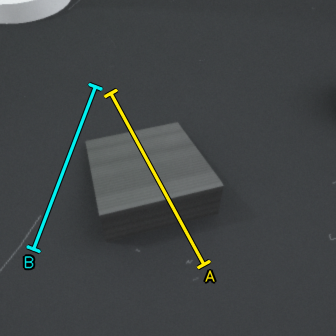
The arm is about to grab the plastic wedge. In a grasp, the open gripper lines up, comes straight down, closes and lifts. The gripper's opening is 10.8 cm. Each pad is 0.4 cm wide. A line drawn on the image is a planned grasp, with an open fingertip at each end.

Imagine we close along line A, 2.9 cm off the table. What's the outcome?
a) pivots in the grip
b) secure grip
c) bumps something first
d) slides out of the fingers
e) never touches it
e
